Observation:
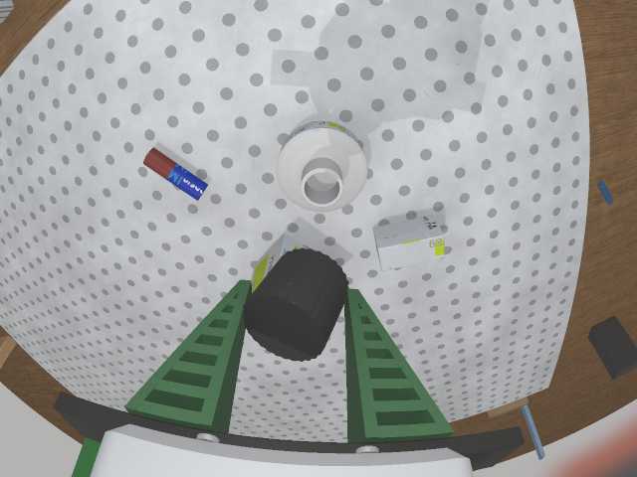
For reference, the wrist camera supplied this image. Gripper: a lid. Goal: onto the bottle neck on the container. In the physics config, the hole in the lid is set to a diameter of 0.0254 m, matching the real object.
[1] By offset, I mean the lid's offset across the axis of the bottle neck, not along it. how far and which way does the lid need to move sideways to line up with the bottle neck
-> 4.0 mm right
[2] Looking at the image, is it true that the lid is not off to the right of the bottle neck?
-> Yes
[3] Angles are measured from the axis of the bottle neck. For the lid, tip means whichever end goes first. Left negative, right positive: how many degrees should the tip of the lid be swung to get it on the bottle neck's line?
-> -19°
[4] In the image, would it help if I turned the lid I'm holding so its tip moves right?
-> No
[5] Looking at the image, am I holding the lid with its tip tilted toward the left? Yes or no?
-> No
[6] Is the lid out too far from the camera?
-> Yes
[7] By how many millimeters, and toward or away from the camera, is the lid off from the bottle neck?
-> 3.8 mm away from the camera.
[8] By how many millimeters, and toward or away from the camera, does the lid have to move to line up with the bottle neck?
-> 3.8 mm toward the camera.
